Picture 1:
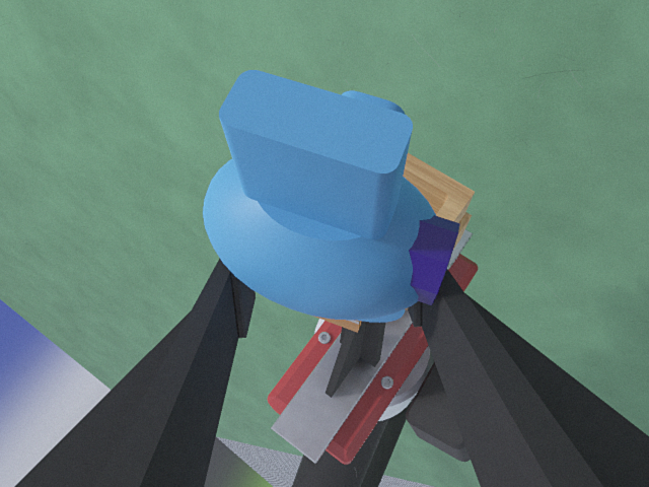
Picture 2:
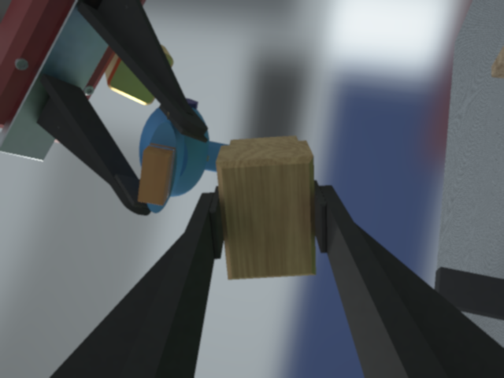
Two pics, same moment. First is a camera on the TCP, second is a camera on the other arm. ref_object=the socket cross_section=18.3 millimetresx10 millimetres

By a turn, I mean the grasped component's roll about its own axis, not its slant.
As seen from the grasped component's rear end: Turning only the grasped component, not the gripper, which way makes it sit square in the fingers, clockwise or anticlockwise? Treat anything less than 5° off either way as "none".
anticlockwise

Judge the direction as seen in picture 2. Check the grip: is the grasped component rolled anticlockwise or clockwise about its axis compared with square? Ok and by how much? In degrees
25° anticlockwise

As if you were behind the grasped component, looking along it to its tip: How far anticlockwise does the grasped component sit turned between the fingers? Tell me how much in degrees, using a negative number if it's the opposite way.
-25
